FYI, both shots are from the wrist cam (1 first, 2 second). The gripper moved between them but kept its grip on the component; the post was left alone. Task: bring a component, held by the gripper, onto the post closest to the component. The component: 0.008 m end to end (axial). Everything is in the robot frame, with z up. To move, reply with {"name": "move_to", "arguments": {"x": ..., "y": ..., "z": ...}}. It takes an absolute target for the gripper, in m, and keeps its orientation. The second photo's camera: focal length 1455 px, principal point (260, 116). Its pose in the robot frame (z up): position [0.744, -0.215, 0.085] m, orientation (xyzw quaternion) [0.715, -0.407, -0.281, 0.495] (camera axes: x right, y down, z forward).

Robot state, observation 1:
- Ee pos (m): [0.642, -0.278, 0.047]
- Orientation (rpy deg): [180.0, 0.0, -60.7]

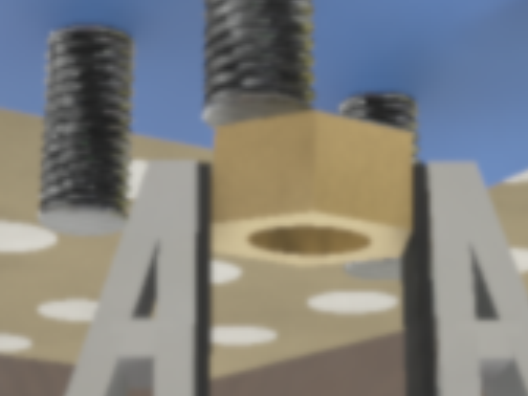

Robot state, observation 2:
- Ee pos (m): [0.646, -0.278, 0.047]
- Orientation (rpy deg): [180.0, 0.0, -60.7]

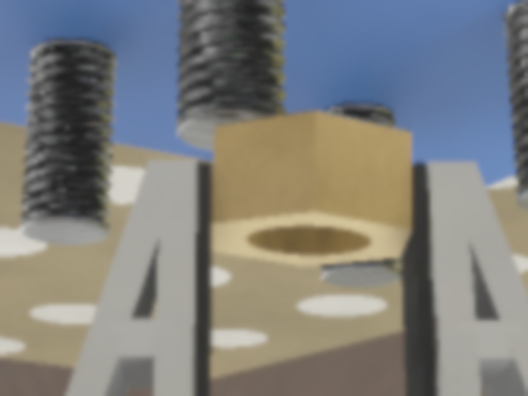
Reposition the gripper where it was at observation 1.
{"name": "move_to", "arguments": {"x": 0.642, "y": -0.278, "z": 0.047}}

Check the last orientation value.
[180.0, 0.0, -60.7]
